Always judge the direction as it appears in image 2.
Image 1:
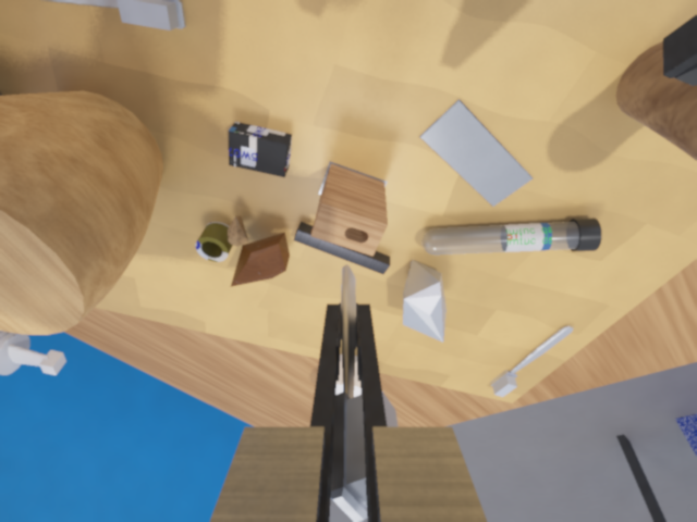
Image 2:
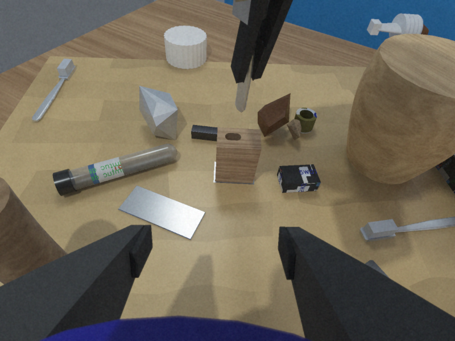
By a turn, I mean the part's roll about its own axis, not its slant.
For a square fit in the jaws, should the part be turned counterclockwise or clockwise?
clockwise
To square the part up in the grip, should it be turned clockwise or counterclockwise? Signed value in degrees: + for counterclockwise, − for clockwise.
-29
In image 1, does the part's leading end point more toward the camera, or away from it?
away
